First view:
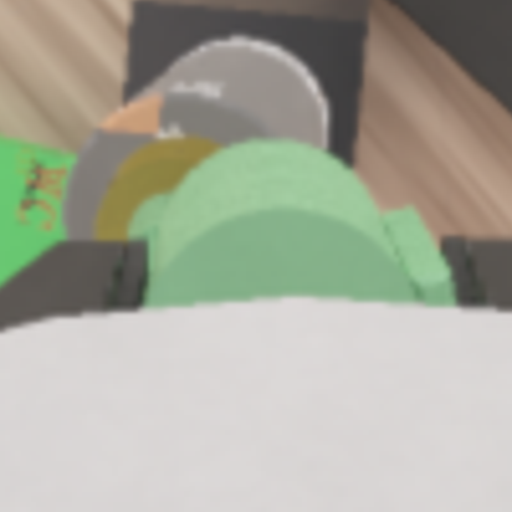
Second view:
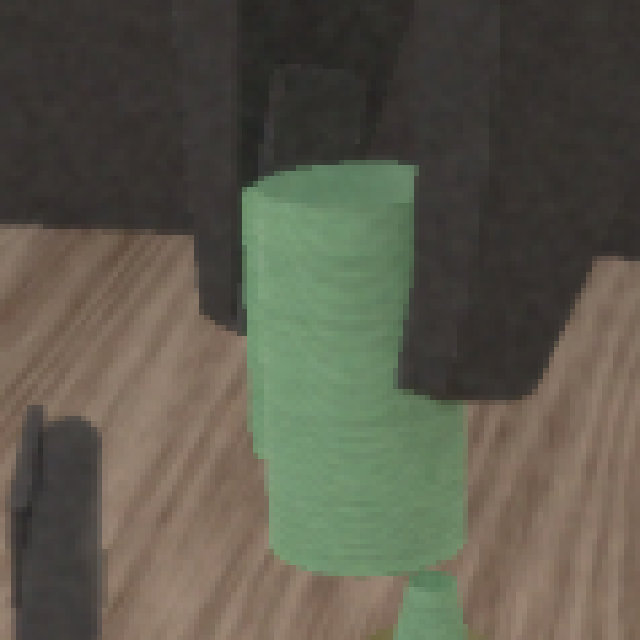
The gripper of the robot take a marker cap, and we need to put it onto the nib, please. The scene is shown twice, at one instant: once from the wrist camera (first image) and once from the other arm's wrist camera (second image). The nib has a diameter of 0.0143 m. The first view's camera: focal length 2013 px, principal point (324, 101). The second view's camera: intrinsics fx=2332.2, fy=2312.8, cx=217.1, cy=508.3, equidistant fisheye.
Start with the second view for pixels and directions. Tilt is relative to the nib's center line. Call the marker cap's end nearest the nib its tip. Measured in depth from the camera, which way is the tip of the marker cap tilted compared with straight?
Toward the camera
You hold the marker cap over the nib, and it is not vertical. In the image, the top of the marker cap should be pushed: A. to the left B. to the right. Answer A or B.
B
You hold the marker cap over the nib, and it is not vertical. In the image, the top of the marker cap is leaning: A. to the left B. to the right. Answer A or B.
A
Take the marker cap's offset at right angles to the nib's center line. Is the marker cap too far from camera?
Yes
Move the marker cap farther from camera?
No
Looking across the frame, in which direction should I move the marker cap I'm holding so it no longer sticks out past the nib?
To the right.
